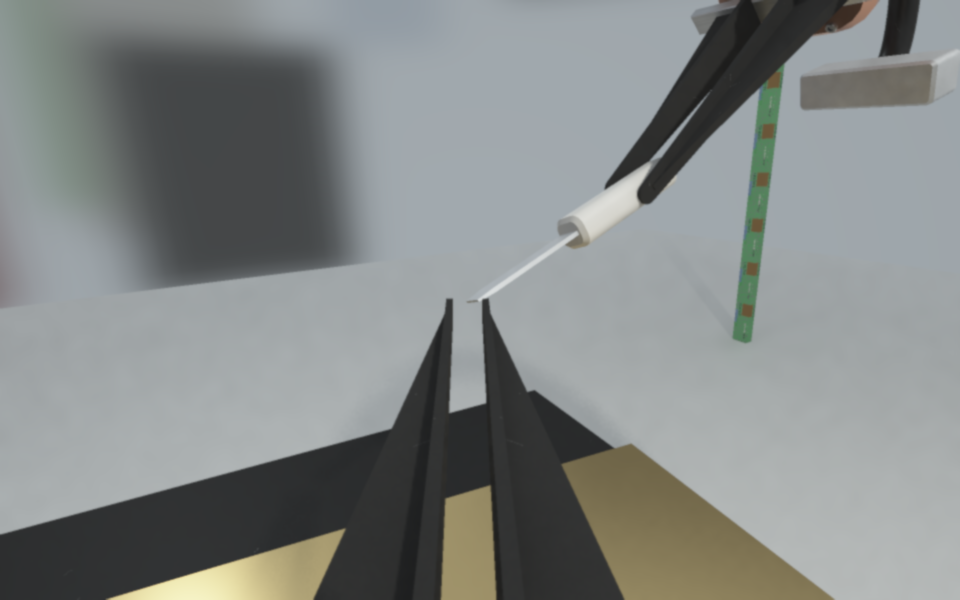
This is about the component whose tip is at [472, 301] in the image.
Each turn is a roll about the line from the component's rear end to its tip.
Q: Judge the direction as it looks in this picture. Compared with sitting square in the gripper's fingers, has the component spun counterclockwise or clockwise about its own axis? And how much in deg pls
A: Counterclockwise, 17 deg
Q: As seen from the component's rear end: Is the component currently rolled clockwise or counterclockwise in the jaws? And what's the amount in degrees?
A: Clockwise, 17 deg
